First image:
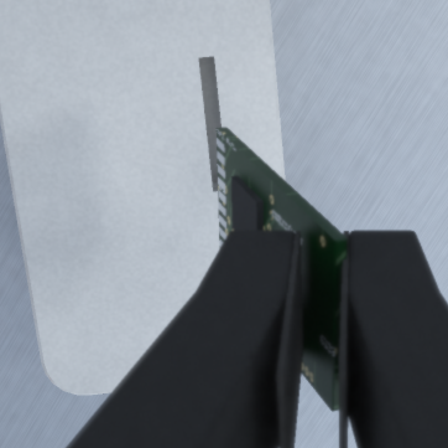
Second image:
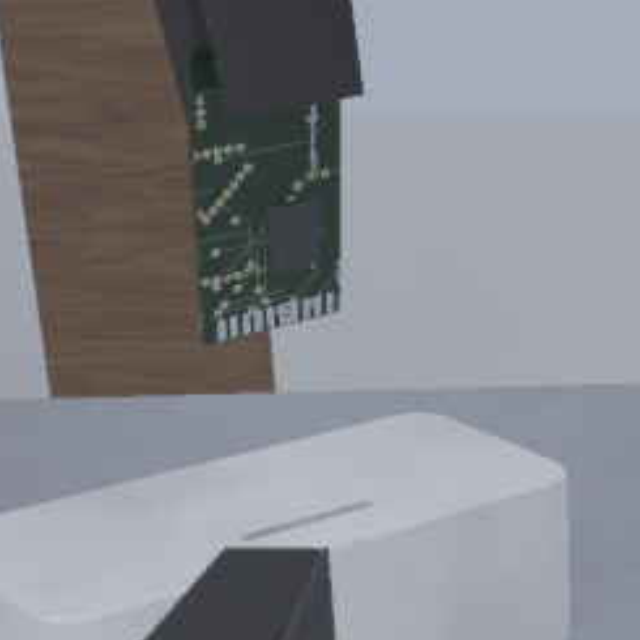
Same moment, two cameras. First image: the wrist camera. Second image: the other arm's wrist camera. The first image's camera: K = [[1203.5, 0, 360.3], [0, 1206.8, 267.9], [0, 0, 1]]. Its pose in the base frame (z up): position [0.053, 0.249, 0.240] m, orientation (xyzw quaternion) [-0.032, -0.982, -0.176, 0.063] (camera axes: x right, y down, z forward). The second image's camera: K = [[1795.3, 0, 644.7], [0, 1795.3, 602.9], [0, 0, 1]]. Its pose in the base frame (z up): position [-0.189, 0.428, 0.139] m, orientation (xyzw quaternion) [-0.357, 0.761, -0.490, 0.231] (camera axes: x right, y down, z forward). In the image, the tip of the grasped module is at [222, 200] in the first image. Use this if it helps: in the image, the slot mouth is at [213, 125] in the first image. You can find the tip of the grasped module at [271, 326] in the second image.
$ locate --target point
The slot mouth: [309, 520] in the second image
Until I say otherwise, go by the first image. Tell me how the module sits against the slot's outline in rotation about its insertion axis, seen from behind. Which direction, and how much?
Clockwise, 4 degrees
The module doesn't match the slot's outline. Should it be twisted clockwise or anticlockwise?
anticlockwise
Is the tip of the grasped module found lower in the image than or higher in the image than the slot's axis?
Lower
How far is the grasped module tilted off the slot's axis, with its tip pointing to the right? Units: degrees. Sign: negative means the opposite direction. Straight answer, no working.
-16
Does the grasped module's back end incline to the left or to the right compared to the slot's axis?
Right
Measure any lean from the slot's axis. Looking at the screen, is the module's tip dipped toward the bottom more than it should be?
No
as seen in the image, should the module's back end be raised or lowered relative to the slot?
it should be raised.
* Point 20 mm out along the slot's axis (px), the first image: [216, 154]
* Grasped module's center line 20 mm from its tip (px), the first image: [267, 248]
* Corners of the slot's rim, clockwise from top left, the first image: [198, 57], [214, 56], [228, 190], [213, 191]
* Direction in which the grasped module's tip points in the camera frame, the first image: [-0.40, -0.38, 0.83]
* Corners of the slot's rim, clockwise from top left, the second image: [238, 536], [367, 500], [376, 504], [247, 541]
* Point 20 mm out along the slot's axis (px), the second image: [299, 401]
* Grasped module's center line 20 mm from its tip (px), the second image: [268, 207]
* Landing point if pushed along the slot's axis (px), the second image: [289, 526]
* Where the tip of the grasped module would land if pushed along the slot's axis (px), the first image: [217, 146]
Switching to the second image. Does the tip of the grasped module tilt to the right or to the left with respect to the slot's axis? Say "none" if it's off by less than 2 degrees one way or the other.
Left
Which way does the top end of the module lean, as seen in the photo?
Right
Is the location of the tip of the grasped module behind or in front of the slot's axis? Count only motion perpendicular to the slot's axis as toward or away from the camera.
In front
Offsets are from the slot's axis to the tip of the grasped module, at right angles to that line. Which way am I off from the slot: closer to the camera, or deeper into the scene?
Closer to the camera.
